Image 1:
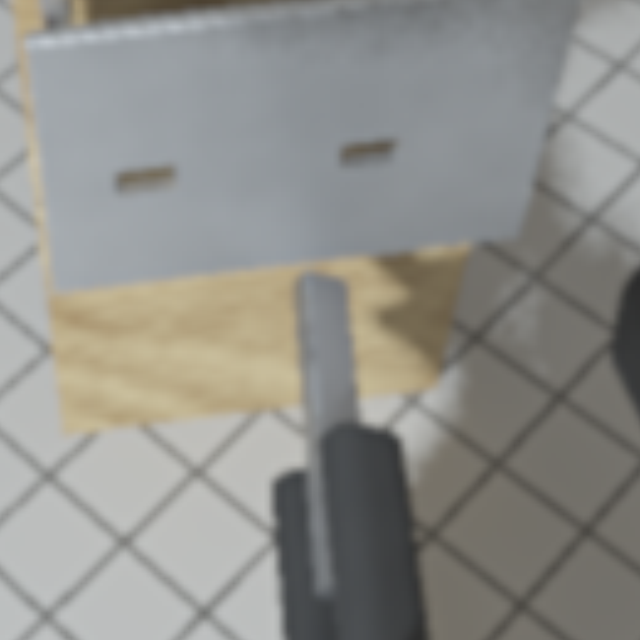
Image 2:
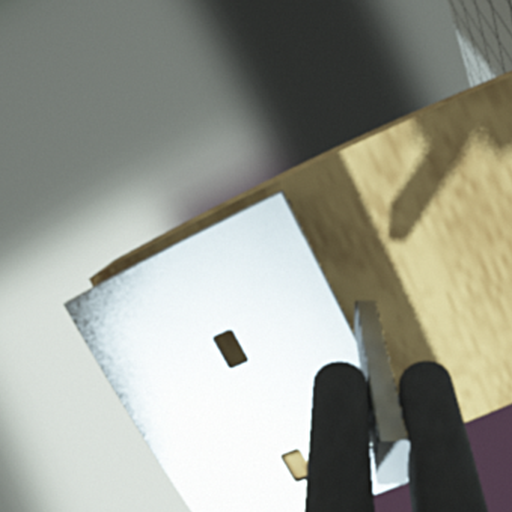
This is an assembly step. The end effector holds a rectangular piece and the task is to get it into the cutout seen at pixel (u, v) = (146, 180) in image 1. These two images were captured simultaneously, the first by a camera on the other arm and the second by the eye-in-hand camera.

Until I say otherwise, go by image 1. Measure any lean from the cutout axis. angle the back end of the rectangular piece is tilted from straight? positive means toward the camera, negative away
-2°
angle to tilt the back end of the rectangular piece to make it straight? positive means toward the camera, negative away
+2°
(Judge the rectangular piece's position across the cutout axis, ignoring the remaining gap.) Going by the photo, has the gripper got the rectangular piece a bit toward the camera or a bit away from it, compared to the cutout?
A bit away from the camera, 37.3 mm.
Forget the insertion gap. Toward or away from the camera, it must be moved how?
Toward the camera
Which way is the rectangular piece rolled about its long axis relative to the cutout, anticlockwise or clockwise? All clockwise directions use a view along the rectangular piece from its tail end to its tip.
Clockwise
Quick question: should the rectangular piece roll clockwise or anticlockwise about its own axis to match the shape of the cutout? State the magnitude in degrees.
Anticlockwise, 26 deg
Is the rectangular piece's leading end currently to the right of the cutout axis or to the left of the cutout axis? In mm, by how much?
Right, 24.7 mm
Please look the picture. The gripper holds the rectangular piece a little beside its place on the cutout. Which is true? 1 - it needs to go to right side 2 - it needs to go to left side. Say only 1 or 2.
2
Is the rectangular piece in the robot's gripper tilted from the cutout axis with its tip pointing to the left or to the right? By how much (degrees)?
Right, 7 deg
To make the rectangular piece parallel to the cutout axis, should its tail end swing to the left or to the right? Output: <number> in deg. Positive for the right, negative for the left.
7
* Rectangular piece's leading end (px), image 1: [319, 281]
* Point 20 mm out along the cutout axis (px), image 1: [164, 283]
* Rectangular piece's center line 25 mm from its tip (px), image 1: [331, 409]
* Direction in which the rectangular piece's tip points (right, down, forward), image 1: [0.00, -0.82, 0.57]
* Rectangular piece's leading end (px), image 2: [365, 317]
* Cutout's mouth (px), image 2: [297, 465]
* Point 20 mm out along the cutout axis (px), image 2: [288, 509]
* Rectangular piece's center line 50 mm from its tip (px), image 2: [388, 438]
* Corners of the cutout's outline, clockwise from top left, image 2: [278, 454], [298, 446], [315, 476], [295, 483]
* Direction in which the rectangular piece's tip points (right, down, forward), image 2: [-0.05, -0.44, 0.90]
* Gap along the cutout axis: 0.7 mm
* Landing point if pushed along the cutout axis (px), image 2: [365, 316]
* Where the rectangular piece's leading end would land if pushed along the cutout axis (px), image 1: [319, 277]
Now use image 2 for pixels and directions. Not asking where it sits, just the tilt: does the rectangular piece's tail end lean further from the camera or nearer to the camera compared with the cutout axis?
Further
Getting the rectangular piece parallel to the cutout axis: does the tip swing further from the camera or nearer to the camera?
Further
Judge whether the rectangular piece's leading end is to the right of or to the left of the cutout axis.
Right
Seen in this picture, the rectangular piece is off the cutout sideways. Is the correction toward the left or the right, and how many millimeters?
Toward the left, 11.6 mm
